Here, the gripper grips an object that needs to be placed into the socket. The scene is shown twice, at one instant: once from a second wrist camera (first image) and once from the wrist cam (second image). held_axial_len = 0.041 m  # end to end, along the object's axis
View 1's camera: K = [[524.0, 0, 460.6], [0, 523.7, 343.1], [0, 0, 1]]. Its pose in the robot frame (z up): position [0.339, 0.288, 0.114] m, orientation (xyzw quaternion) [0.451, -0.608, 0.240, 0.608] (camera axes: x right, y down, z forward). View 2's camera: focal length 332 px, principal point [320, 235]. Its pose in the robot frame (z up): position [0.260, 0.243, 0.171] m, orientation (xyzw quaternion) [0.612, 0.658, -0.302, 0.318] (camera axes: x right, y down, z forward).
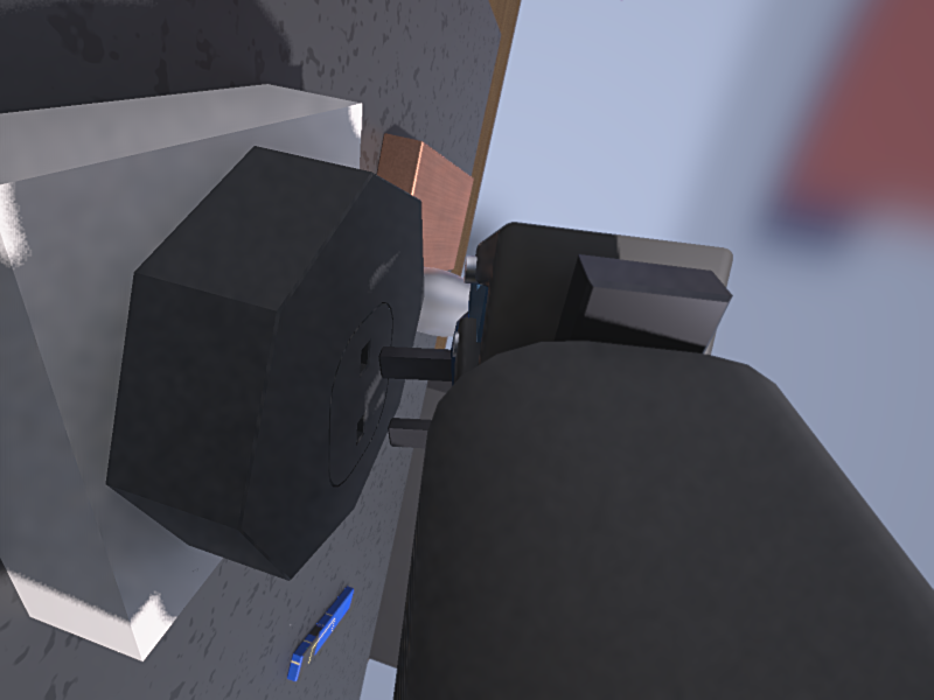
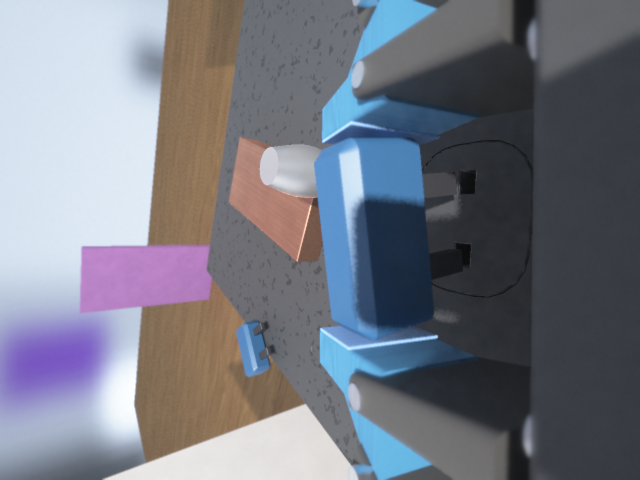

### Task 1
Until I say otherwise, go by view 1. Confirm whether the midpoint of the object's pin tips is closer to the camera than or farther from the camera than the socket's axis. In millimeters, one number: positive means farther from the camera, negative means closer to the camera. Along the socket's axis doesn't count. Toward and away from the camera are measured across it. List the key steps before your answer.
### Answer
View 1: leading end at [385, 398], socket at [363, 394]
View 2: leading end at [454, 222], socket at [464, 218]
Let g be the gap along the axis, d the offset away from view 1's camera, and s the offset downward in view 1
s ≈ -0.6 mm
In view 1 it looks 5.5 mm out along the axis: 0.96 g + 0.29 d = 5.5
In view 2 it looks 1.1 mm across the axis (down is positive): -0.61 d - 0.79 s = 1.1
Solving: g = 6.0 mm, d = -1.0 mm
So: -1.0
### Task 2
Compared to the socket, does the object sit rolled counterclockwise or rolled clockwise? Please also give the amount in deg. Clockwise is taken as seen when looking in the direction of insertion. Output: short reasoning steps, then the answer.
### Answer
Across its leading end, its midline runs from [379, 351] to [391, 440]
Matched to the socket, that would run from [380, 349] to [390, 443]
So it's rolled about 3° counterclockwise
So: counterclockwise, 3°
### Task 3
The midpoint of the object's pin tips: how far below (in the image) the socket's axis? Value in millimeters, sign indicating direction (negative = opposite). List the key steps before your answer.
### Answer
Leading end at [385, 398], socket at [363, 394]
Gap along the axis ≈ 6.1 mm
Pushed straight in, it lands at [362, 392]
Its miss has a component of 2.5 px up in the image
Scale that way ≈ 4.08 px/mm
Offset = 2.5 / 4.08 = 0.6 mm
So: -0.6
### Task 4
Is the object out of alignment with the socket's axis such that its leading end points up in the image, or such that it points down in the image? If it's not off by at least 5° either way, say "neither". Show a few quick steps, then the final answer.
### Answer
Leading end at [385, 398]
10 mm back along its center line: [426, 400]
If it were straight, that would be at [424, 409]
The difference has a component of 9.2 px up in the image
At about 4.16 px/mm, that's 9.2 / 4.16 = 2.2 mm
Its tail end leans asin(2.2 / 10) = 13° that way, so its leading end points down in the image
So: down
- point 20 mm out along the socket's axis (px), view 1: [439, 417]
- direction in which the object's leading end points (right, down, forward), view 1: [-0.99, -0.04, 0.10]
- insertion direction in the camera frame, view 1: [-0.96, -0.26, 0.15]
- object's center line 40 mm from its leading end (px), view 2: [336, 242]
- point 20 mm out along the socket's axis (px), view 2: [424, 215]
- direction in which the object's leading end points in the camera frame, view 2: [0.87, -0.14, 0.47]
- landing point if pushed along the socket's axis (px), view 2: [465, 222]
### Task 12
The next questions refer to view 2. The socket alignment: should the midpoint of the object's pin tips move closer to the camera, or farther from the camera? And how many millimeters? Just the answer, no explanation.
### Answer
farther, 0.4 mm
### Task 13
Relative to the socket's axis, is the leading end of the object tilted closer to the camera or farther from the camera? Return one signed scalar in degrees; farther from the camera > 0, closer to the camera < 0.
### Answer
-9
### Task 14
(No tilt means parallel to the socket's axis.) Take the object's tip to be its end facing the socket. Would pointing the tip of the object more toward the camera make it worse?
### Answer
Yes
